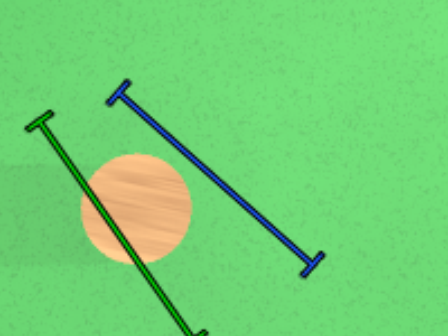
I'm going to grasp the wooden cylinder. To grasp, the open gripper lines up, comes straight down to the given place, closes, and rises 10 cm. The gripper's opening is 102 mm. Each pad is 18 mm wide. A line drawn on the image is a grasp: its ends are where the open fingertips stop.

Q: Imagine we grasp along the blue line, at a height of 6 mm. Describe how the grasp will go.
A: A finger catches its edge, and pushes it aside.
